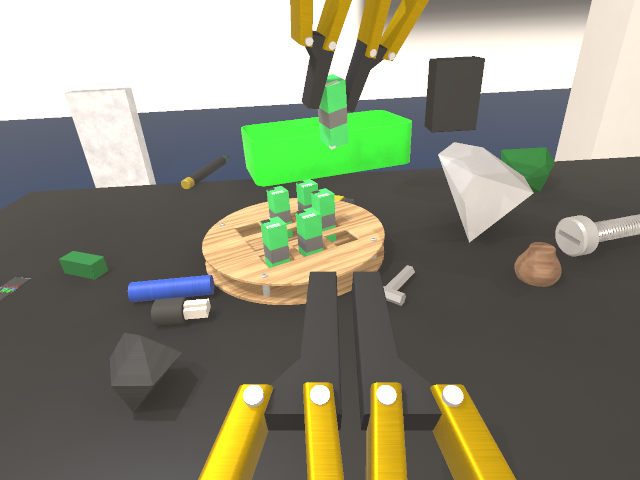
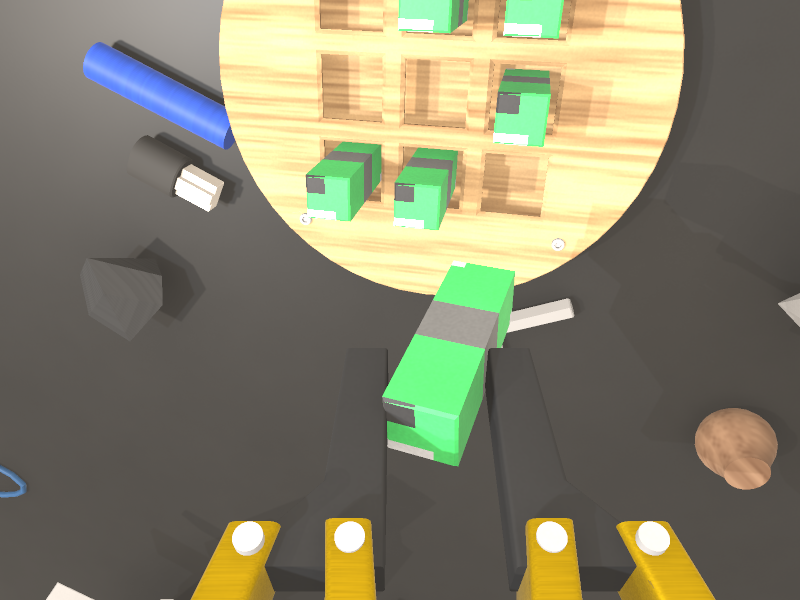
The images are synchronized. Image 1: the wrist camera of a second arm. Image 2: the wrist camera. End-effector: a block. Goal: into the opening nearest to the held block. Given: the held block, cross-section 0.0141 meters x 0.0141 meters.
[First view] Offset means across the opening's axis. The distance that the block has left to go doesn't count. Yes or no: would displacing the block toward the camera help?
No
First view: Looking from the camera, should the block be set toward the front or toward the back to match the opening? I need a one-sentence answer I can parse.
It should be set toward the back.
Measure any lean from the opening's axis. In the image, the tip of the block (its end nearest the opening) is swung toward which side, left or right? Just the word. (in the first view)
right
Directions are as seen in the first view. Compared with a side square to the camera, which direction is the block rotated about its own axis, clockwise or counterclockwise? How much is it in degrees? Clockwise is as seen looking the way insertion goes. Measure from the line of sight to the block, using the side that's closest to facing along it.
counterclockwise, 31°
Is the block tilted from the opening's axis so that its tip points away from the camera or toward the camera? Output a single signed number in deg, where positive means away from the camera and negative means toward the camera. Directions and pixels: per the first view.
14
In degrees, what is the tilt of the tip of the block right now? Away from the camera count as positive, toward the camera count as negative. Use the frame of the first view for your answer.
+14°
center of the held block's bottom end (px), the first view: x=334, y=142
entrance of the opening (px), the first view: x=341, y=236
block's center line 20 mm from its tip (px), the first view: x=332, y=116
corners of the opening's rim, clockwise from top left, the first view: x=323, y=234, x=345, y=228, x=359, y=238, x=337, y=245
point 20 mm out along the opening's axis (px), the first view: x=340, y=213
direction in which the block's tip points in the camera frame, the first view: [0.09, 0.73, 0.68]
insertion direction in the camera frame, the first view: [0.05, 0.88, 0.48]
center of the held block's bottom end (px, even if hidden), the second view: x=483, y=288
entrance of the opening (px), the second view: x=513, y=186
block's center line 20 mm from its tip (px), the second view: x=458, y=345
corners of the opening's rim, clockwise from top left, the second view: x=485, y=153, x=548, y=158, x=540, y=218, x=480, y=212
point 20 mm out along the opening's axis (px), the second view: x=510, y=206
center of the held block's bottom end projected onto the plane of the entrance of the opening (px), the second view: x=502, y=186
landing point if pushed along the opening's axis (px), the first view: x=337, y=238
